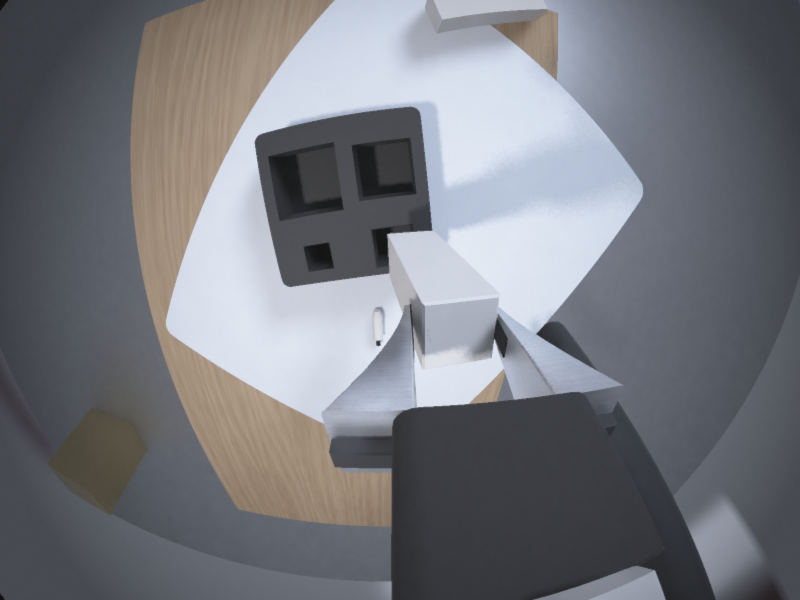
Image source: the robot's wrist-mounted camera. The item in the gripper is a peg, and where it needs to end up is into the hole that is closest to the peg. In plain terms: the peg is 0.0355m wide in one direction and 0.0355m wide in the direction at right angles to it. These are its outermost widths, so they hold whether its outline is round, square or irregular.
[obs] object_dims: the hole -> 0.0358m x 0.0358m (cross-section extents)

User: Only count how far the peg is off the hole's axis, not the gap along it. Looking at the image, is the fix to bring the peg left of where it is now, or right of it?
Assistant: The fix is to bring it left.
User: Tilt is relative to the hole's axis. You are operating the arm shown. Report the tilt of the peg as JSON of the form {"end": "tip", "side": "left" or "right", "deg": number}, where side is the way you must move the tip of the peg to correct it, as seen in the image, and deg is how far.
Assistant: {"end": "tip", "side": "right", "deg": 7}
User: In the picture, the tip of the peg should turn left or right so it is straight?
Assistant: right
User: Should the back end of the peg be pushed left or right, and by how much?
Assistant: Left, 7°
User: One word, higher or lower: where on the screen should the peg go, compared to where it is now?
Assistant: lower
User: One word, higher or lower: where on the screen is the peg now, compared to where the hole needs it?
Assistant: higher
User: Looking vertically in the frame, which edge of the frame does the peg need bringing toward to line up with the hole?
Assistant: The bottom edge
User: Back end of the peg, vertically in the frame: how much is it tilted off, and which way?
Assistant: 2°, down
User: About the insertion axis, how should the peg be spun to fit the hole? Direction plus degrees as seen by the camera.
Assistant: CCW 4°
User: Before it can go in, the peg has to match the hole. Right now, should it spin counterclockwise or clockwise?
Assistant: counterclockwise
